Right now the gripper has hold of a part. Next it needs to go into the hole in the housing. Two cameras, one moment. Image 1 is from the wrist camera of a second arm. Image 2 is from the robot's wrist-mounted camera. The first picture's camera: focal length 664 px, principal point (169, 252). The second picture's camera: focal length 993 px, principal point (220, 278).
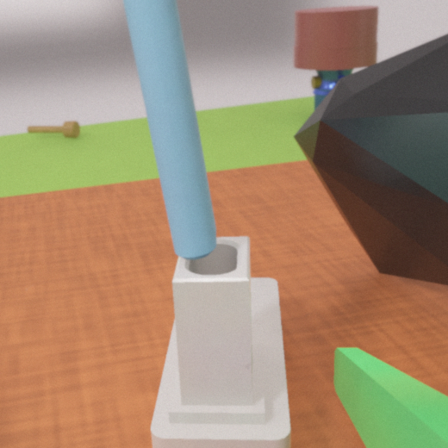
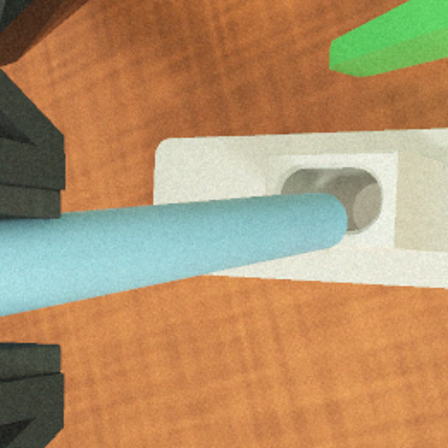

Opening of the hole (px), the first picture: (213, 256)
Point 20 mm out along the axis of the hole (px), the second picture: (242, 185)
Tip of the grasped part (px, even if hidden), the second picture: (300, 221)
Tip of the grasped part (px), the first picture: (196, 244)
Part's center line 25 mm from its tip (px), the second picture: (200, 235)

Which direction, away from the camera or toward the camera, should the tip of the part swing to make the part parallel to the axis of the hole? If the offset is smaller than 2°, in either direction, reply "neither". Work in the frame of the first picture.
Toward
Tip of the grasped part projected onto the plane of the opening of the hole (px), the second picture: (304, 221)
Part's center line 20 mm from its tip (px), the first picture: (175, 132)

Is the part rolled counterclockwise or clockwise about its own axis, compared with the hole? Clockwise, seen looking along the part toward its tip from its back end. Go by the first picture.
Counterclockwise

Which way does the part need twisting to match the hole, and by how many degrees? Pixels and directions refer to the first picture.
Clockwise, 3°
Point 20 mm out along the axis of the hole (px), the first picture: (207, 139)

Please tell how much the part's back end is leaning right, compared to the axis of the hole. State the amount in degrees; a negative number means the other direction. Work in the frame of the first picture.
-7

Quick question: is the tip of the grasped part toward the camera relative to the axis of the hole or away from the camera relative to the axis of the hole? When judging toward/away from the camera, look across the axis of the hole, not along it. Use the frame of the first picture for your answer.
Away

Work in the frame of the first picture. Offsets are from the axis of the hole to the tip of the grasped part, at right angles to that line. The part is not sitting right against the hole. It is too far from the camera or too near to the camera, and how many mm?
Too far from the camera, by 3.3 mm.
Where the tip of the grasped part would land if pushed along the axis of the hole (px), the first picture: (197, 249)

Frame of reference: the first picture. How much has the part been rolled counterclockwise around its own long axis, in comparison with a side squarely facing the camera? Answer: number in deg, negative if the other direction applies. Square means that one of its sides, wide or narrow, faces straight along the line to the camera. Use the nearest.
-6
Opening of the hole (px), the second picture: (326, 198)
